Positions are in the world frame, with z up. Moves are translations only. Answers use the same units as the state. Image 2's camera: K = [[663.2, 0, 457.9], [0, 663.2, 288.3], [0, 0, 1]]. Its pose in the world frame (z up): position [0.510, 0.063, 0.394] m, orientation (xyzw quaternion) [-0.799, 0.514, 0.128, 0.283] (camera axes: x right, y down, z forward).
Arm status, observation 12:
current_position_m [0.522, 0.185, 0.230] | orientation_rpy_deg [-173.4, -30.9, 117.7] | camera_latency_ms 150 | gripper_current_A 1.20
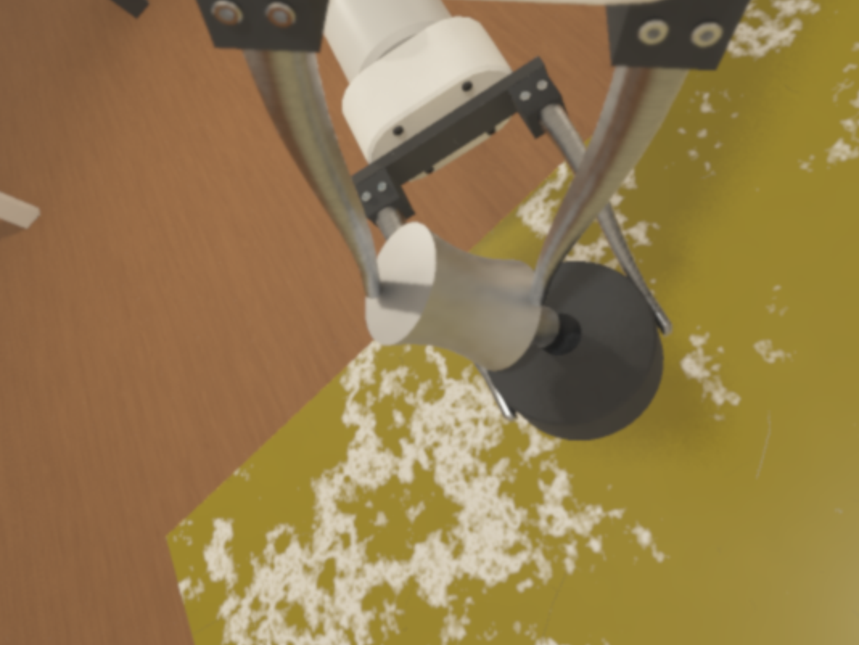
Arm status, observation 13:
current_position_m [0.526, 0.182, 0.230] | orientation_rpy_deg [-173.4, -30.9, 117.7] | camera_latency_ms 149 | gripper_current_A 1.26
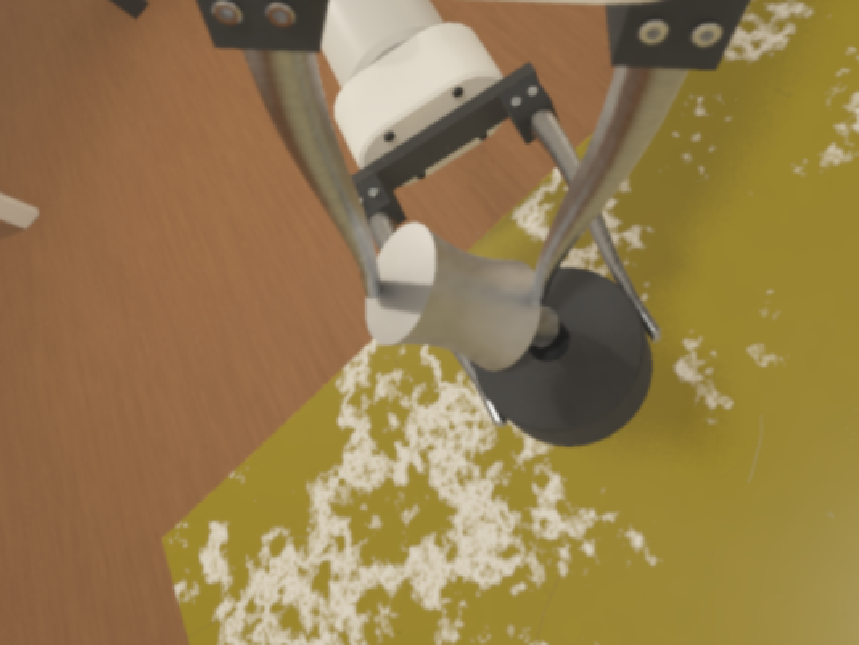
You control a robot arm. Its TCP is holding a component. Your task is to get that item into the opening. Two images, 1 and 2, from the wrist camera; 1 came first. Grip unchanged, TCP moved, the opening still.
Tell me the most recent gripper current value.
1.26 A
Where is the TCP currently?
[0.526, 0.182, 0.230]
